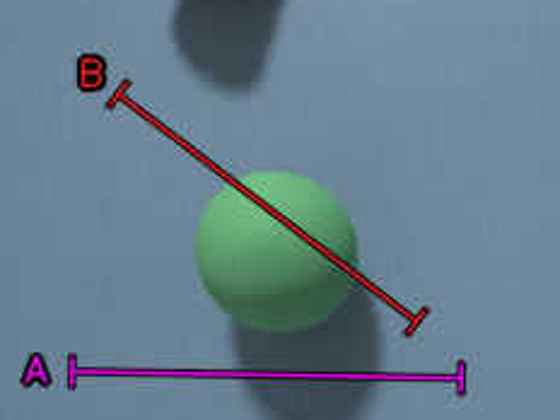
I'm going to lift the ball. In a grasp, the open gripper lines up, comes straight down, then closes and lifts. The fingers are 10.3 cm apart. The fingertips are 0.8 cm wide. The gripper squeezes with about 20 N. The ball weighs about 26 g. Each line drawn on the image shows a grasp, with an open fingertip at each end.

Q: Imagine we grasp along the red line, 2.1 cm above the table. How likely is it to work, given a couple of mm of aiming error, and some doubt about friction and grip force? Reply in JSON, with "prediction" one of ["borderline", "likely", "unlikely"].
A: {"prediction": "likely"}
